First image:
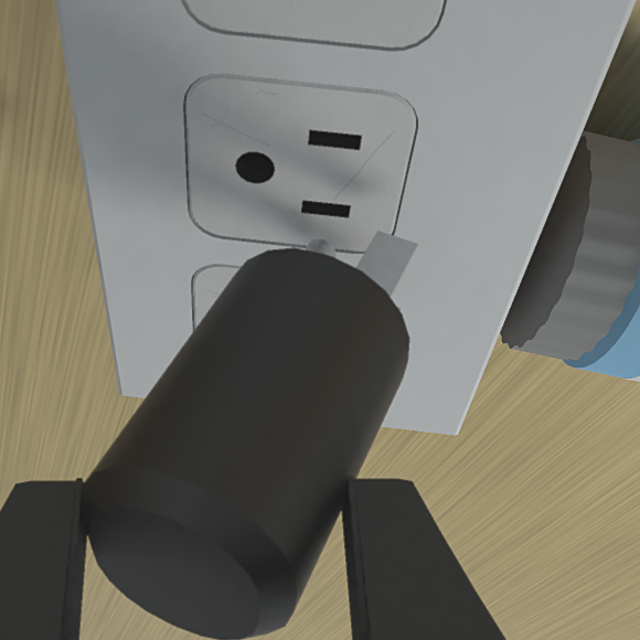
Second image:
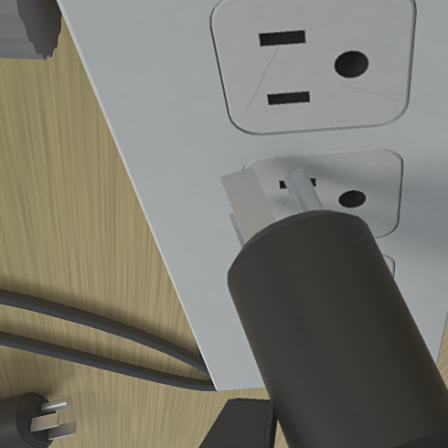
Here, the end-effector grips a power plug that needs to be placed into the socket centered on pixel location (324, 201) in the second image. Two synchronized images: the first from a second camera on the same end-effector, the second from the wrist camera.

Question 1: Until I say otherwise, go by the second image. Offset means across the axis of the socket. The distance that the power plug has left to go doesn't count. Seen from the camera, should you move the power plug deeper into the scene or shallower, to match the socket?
Deeper

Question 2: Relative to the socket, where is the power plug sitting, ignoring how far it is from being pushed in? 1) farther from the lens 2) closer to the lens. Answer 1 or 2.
2

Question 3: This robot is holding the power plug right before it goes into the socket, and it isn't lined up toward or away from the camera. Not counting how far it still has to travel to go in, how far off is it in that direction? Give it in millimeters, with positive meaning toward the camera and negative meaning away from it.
+11.9 mm

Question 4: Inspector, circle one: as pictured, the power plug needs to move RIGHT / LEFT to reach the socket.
Right

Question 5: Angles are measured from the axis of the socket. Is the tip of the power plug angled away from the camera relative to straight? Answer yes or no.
no

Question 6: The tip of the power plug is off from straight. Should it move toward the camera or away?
away

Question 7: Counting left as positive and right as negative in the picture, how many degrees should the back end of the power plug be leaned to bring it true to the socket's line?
18°

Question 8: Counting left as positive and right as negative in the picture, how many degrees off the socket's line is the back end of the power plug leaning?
-18°

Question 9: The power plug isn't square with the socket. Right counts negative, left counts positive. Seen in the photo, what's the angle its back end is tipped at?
-18°
